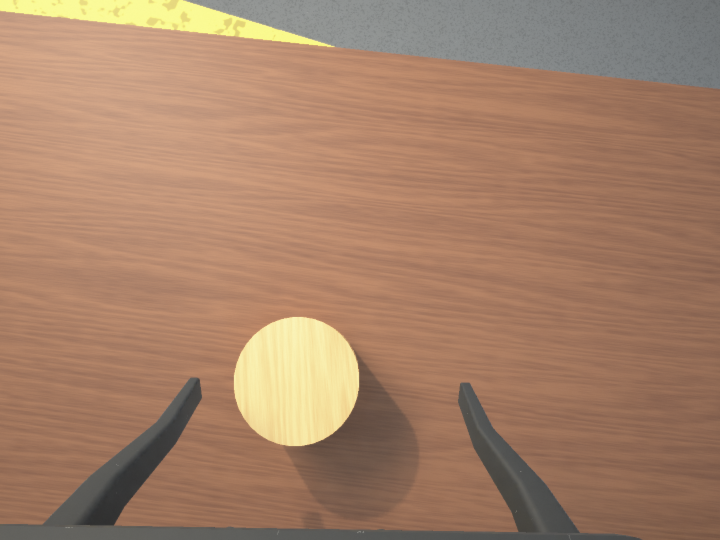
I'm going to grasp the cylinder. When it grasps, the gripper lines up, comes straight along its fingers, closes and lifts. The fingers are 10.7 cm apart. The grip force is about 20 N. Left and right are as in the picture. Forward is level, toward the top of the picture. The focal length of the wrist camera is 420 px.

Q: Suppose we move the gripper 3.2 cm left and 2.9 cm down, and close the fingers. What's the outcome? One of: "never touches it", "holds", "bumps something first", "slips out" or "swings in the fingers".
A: holds
